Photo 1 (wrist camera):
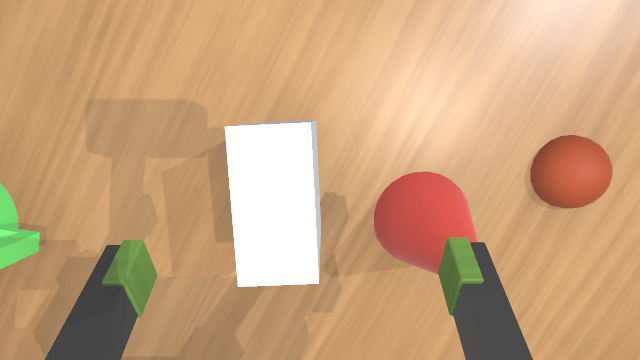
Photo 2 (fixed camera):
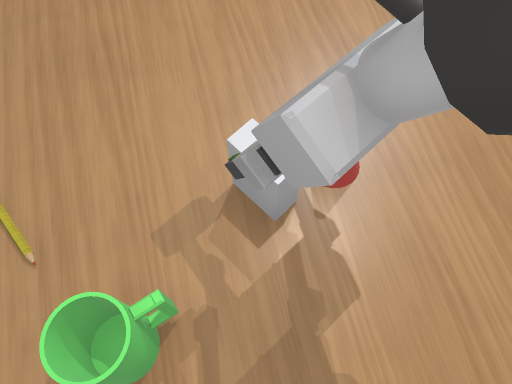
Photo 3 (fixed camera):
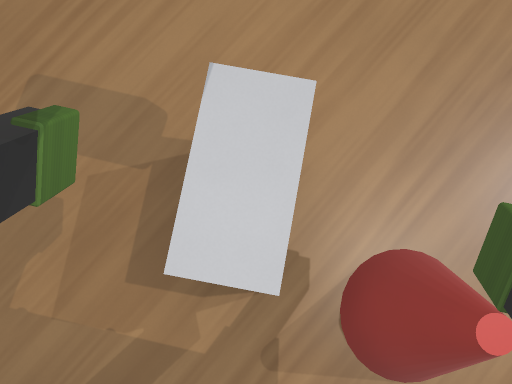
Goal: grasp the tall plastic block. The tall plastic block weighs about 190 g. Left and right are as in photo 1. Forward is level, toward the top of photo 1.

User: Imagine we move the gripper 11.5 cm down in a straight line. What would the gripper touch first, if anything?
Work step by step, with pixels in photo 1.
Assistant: Path of the gripper's tip: [296, 256] to [309, 192]
Height above the table: 12.7 cm to 1.1 cm
After 7.2 cm, a finger hits the plastic cone at [430, 244].
Answer: The plastic cone
